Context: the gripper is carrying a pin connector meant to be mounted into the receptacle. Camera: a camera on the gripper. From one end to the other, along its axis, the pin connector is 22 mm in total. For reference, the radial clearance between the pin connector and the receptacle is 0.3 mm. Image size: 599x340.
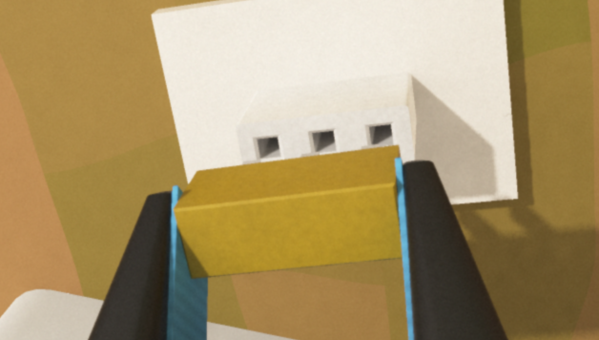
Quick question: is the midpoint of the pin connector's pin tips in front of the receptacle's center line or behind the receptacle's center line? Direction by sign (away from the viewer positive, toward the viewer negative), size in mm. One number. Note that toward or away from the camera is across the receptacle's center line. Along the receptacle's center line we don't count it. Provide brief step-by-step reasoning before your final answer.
Leading end at (311, 161), receptacle at (324, 143)
Gap along the axis ≈ 7.7 mm
Pushed straight in, it lands at (318, 141)
Its miss has a component of 0.1 px toward the viewer
Scale that way ≈ 6.68 px/mm
Offset = 0.1 / 6.68 = 0.0 mm
Answer: 0.0
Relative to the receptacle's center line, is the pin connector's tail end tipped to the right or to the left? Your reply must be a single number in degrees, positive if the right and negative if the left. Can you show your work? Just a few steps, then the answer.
Leading end at (311, 161)
20 mm back along its center line: (290, 225)
If it were straight, that would be at (290, 225)
The difference has a component of 0.0 px to the left
At about 8.86 px/mm, that's 0.0 / 8.86 = 0.0 mm
Its tail end leans asin(0.0 / 20) = 0° that way
Answer: 0
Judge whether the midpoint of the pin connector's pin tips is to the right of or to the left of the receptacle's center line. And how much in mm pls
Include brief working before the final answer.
Leading end at (311, 161), receptacle at (324, 143)
Gap along the axis ≈ 7.7 mm
Pushed straight in, it lands at (318, 141)
Its miss has a component of 6.0 px to the left
Scale that way ≈ 7.15 px/mm
Offset = 6.0 / 7.15 = 0.8 mm
Answer: Left, 0.8 mm
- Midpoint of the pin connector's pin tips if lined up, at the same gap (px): (317, 163)
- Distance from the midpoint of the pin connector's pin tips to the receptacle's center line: 0.8 mm
